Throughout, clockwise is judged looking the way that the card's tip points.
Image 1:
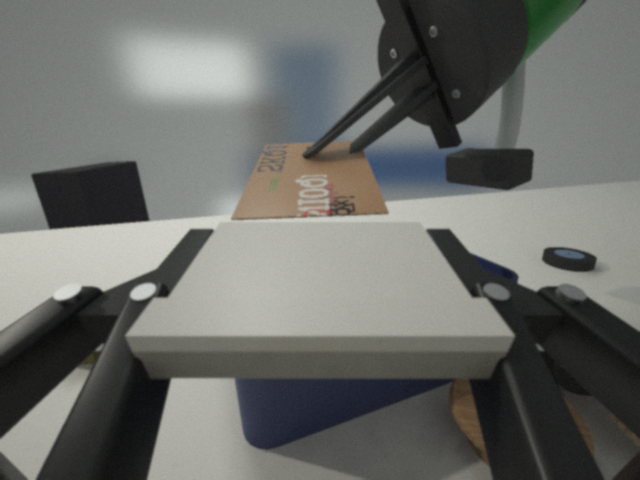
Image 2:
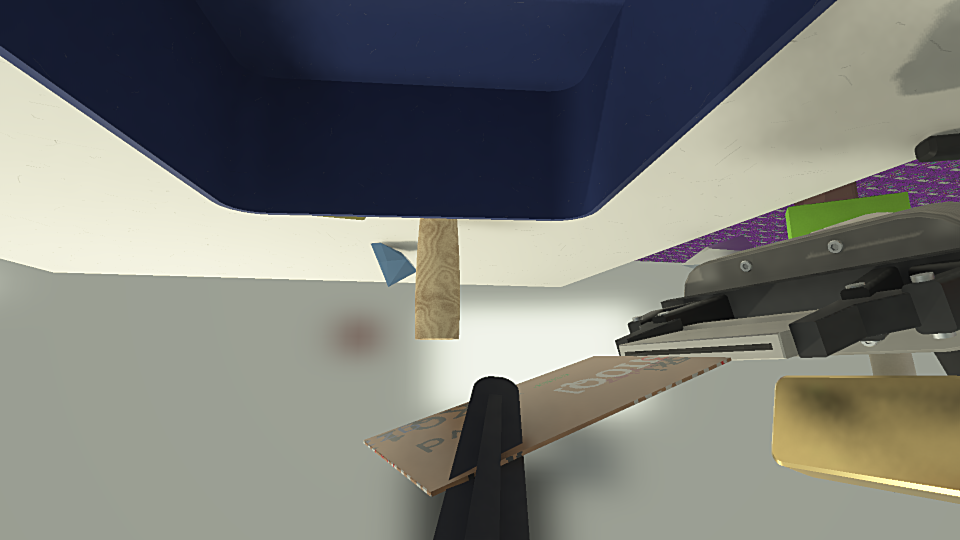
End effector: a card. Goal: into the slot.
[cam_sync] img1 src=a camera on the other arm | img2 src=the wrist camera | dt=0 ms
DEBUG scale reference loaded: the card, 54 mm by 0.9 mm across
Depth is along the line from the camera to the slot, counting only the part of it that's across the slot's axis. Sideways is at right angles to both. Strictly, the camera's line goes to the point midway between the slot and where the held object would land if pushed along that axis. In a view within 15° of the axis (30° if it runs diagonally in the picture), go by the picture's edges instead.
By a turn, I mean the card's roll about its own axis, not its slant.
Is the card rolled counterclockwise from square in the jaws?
yes

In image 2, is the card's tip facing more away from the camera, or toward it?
away
